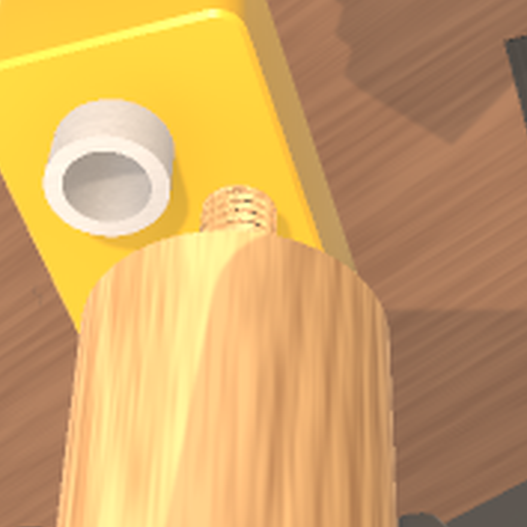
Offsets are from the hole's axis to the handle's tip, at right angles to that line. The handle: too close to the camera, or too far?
Too far

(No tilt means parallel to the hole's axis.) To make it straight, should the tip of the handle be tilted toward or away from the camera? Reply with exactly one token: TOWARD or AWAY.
AWAY

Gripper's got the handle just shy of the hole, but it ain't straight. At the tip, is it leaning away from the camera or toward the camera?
Toward

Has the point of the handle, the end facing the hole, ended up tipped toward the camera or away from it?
Toward the camera

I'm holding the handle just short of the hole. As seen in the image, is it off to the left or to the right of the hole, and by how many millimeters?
To the right, 13.8 mm

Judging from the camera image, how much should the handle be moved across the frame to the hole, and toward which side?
13.8 mm toward the left
